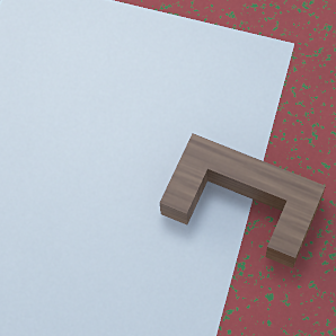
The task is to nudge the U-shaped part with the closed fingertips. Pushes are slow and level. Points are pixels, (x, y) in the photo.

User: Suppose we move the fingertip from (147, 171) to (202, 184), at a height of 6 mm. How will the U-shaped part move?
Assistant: It slides along with almost no turn.
